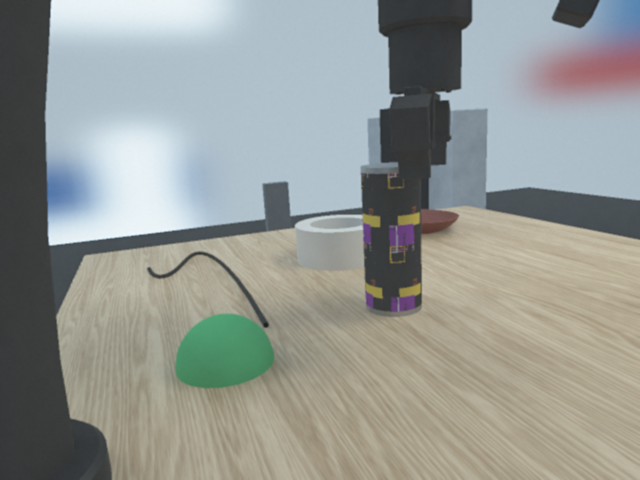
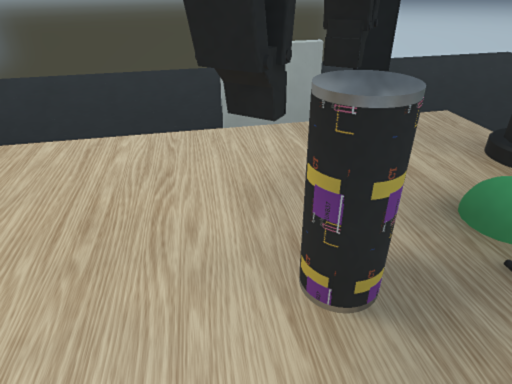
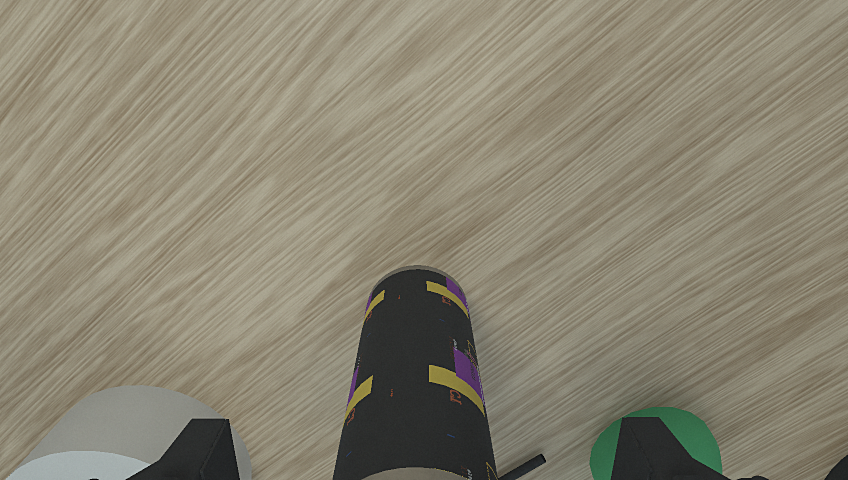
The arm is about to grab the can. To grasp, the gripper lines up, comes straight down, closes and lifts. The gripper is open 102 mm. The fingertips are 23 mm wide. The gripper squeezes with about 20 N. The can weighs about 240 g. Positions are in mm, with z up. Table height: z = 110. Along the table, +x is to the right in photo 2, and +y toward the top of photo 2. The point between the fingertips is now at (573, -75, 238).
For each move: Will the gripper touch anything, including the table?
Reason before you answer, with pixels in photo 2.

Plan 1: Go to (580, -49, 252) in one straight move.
Path of the gripper's tip: (308, 84) to (316, 49)
Height above the table: 128 mm to 142 mm
Nothing is in the way.
Answer: No.
